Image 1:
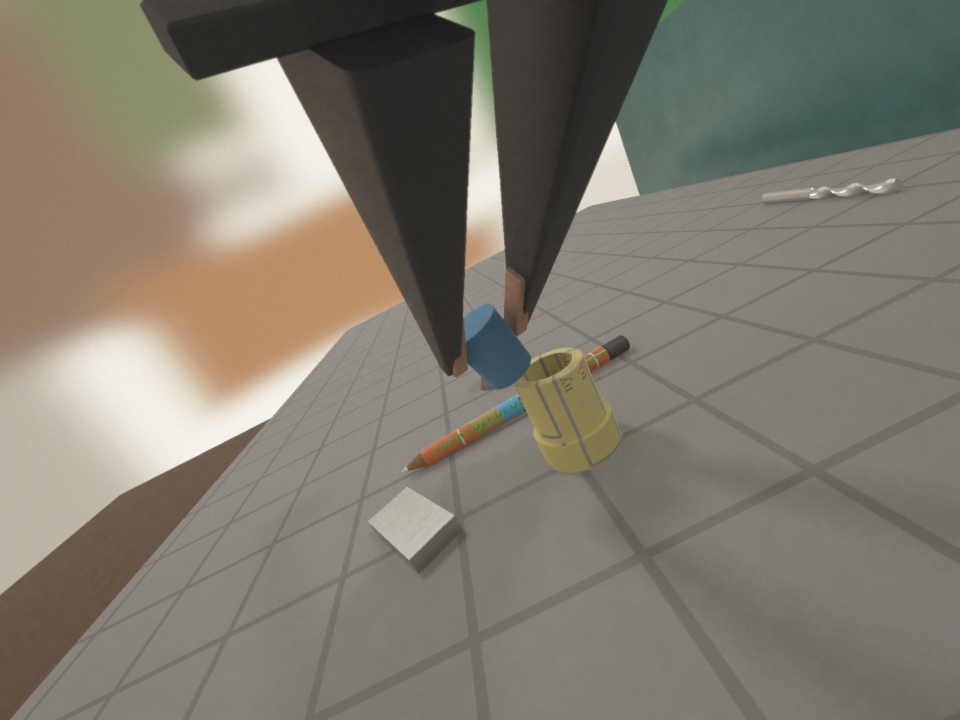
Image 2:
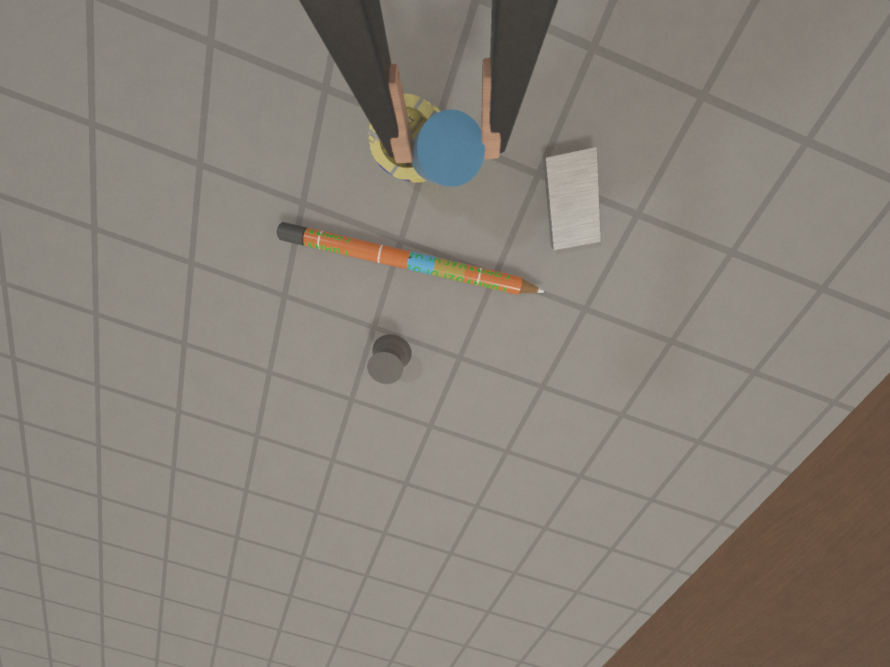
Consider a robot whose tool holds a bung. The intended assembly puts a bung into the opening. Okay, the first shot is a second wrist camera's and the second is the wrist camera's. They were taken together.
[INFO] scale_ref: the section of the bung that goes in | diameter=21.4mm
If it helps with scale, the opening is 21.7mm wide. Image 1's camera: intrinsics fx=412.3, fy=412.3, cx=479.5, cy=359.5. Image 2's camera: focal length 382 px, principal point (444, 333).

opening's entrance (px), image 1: (546, 366)
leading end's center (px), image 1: (510, 370)
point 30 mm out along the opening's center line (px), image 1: (515, 299)
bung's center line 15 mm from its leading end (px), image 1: (487, 344)
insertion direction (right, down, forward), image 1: [0.44, 0.85, 0.30]
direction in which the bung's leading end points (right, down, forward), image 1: [0.63, 0.66, 0.41]
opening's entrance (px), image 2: (406, 138)
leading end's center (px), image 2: (435, 154)
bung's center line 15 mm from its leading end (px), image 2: (444, 151)
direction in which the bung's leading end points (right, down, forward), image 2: [-0.22, -0.36, 0.91]
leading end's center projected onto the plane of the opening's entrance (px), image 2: (436, 155)
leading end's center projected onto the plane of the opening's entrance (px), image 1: (515, 380)
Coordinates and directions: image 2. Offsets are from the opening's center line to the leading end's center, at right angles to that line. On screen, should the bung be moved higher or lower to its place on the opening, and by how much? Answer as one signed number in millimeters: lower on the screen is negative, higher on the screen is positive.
+6.1 mm
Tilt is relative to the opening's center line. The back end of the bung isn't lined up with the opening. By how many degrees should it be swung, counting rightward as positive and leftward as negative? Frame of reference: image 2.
-16.3°
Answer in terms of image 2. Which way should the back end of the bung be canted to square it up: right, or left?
It should be canted left.
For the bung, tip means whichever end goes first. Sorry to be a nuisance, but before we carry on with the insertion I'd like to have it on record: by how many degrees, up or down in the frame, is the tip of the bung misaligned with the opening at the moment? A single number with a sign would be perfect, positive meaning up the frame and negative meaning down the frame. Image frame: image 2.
-1.8°
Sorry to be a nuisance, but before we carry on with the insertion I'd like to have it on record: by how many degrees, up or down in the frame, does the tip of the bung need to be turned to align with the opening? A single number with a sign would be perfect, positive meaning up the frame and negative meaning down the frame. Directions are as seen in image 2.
+1.8°
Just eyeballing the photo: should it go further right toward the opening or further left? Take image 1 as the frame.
It should go further right.
